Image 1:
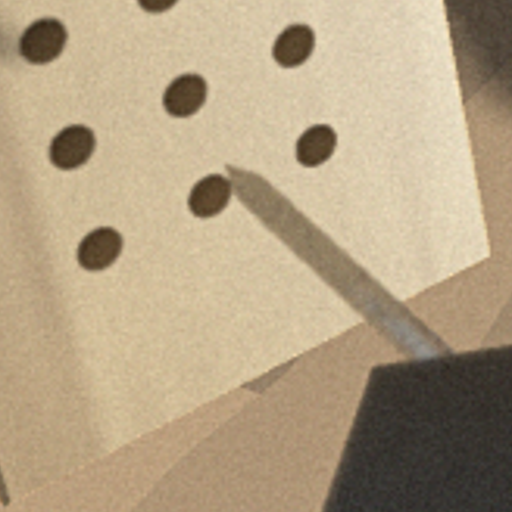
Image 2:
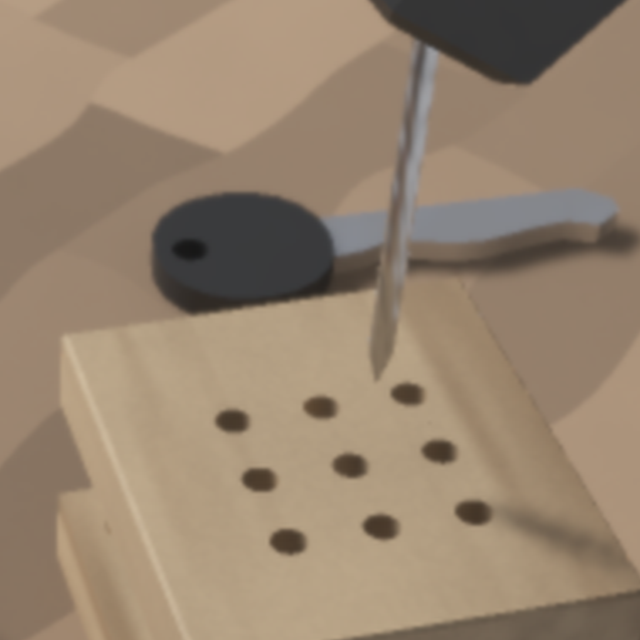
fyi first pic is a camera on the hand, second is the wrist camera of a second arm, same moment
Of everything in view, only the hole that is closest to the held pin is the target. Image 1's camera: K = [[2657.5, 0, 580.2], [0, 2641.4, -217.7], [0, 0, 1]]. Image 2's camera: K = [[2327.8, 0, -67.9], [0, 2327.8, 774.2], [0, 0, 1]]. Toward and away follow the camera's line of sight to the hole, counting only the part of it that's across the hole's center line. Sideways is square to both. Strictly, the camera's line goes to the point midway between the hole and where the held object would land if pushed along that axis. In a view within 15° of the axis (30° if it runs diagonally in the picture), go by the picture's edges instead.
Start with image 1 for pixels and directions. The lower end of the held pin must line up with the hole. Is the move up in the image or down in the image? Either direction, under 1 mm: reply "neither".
up

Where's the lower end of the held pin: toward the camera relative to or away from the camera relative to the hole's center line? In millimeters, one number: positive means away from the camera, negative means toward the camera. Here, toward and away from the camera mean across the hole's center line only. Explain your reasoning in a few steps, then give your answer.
Image 1: leading end at (226, 166), hole at (185, 95)
Image 2: leading end at (376, 381), hole at (351, 465)
Let g be the gap along the axis, d the offset away from image 1's camera, and s the offset downward in image 1
s ≈ 1.5 mm
In image 1 it looks 4.7 mm out along the axis: 0.6 g + 0.8 d - 0.01 s = 4.7
In image 2 it looks 1.1 mm across the axis (right is positive): -0.78 d + 0.63 s = 1.1
Solving: g = 8.1 mm, d = -0.2 mm
Final answer: -0.2
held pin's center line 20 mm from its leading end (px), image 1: (396, 323)
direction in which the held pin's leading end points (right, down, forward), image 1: [-0.56, -0.31, 0.77]
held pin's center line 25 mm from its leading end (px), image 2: (417, 103)
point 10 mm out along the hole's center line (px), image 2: (364, 368)
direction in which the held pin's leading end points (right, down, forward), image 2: [0.02, 0.67, 0.74]
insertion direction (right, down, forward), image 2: [0.02, 0.67, 0.74]
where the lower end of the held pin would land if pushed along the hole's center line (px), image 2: (365, 459)
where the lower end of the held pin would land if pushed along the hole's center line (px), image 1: (167, 111)
